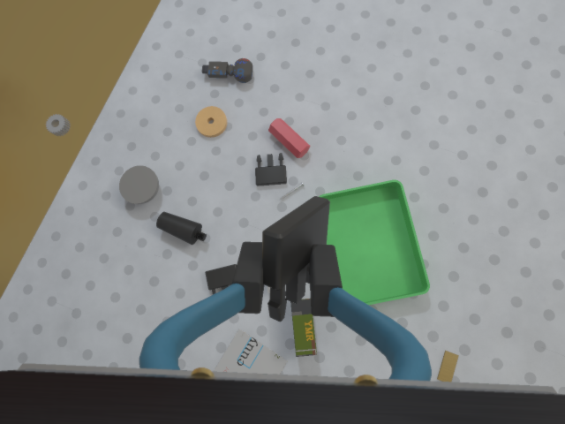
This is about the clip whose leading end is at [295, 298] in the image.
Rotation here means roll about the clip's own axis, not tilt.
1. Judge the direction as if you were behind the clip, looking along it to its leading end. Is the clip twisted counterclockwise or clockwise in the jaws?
Clockwise
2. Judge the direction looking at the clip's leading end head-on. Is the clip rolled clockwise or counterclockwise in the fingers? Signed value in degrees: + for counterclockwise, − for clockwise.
30
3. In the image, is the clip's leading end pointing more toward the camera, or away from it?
Away
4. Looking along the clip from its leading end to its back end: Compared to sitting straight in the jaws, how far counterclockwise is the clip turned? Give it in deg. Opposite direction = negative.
30
